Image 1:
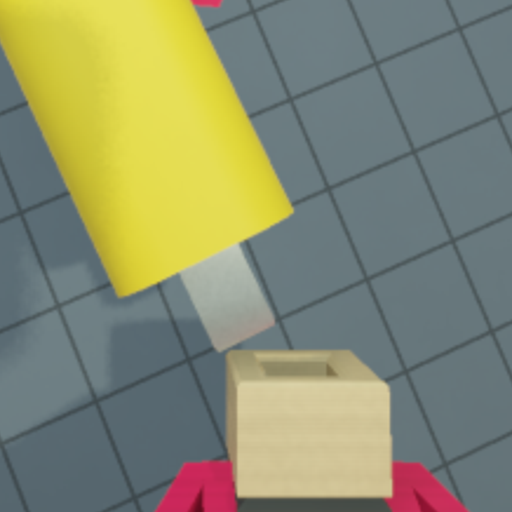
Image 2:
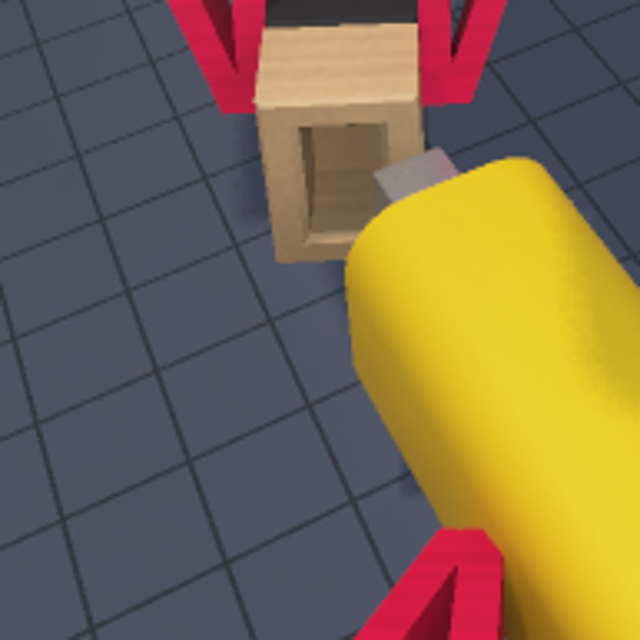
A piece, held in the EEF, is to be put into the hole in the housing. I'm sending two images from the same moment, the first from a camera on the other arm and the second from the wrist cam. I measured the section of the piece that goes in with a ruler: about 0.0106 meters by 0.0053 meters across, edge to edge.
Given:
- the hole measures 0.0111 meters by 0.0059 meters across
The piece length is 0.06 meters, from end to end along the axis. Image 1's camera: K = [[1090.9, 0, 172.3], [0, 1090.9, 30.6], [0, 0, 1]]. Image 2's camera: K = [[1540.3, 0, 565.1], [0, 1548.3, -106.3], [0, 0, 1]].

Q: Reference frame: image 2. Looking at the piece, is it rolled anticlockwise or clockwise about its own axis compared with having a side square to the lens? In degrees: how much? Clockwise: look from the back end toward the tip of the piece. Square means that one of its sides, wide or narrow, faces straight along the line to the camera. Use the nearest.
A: 20° clockwise
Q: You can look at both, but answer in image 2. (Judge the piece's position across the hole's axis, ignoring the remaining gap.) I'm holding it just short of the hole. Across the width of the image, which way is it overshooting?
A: To the right.
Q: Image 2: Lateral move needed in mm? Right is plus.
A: -4.8 mm
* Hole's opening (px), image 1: [300, 364]
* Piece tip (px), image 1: [243, 331]
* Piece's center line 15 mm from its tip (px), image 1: [166, 171]
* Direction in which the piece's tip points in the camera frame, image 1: [0.43, 0.89, -0.13]
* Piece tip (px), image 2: [408, 208]
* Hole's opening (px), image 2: [344, 185]
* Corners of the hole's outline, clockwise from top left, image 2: [298, 132], [379, 128], [387, 234], [310, 238]
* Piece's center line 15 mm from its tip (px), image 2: [504, 353]
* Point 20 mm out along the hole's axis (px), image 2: [332, 409]
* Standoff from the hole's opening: 2.8 mm
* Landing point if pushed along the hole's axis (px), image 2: [408, 181]
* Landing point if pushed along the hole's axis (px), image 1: [243, 364]
